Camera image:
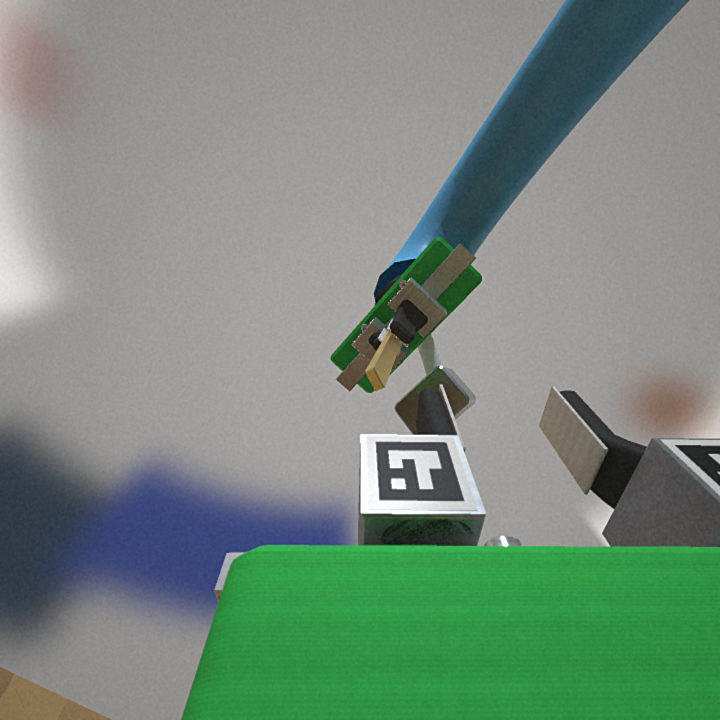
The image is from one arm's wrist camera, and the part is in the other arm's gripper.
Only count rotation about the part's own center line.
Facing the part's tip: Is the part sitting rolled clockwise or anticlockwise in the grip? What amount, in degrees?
21 deg clockwise
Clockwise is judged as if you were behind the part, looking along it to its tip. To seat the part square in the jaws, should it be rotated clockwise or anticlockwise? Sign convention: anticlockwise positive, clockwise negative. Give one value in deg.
-21
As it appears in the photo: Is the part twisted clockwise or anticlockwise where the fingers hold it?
clockwise
